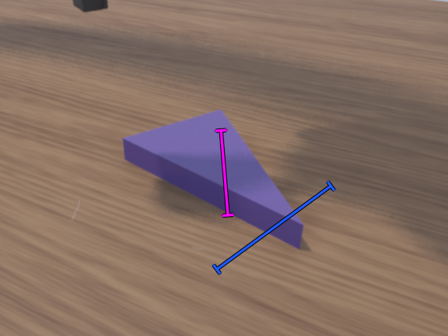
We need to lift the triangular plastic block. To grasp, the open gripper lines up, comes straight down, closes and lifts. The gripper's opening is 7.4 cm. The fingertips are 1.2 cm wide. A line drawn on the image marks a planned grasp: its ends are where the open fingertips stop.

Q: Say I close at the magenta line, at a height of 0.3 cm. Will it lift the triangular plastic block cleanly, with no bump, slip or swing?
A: No
